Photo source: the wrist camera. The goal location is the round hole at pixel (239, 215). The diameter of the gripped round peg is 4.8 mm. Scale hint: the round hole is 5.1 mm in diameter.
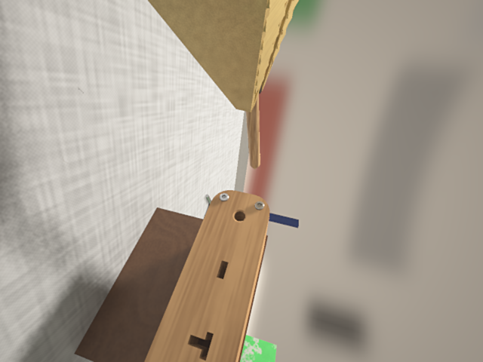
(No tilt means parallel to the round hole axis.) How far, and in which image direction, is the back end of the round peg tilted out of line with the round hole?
3° to the left
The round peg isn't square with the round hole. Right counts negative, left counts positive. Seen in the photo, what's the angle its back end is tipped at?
3°
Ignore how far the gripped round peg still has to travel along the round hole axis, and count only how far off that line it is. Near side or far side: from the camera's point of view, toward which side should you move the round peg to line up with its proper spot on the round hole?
Near side
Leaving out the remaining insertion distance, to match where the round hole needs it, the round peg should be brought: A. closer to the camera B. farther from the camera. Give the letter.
A
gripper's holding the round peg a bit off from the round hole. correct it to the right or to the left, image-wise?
to the left
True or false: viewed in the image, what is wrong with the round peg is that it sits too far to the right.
True
